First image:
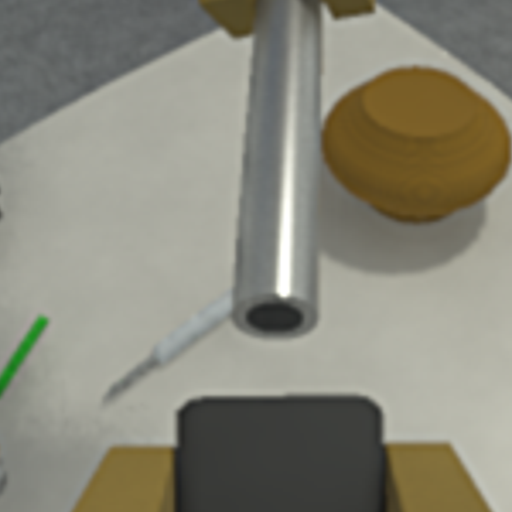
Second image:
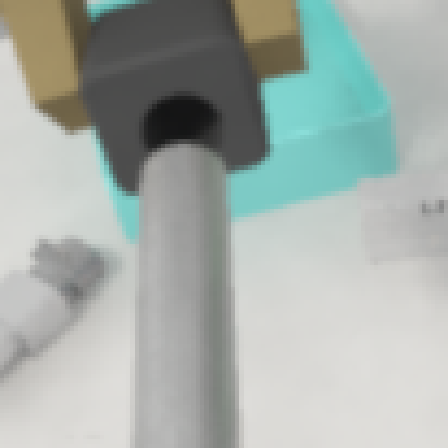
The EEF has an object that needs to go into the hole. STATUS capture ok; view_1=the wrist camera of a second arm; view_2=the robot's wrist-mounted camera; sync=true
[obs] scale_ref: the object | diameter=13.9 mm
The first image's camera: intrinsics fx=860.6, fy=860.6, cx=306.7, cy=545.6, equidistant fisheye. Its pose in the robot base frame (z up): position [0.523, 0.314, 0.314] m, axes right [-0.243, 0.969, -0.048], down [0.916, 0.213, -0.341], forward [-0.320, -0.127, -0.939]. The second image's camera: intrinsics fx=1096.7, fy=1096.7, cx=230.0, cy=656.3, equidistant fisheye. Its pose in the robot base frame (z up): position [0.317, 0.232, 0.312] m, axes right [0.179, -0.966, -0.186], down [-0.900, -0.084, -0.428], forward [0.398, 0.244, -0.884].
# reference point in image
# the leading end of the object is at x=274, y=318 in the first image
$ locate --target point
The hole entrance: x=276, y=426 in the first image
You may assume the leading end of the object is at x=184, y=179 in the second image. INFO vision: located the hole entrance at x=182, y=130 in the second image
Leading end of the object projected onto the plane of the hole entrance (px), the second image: x=183, y=131
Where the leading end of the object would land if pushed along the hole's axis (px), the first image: x=275, y=426
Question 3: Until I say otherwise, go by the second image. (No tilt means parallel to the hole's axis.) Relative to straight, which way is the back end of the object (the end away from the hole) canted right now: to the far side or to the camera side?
Far side
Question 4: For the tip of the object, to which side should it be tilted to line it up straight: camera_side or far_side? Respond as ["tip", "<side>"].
["tip", "far_side"]
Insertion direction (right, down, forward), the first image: [0.02, 0.99, -0.17]
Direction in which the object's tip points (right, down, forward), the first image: [-0.02, 0.96, -0.30]
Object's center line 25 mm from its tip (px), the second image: x=184, y=280
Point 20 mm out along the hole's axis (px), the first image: x=275, y=307
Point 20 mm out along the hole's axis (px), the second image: x=183, y=184
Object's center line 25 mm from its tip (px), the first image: x=279, y=198
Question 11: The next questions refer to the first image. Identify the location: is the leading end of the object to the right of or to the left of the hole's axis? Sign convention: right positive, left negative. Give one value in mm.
-0.1
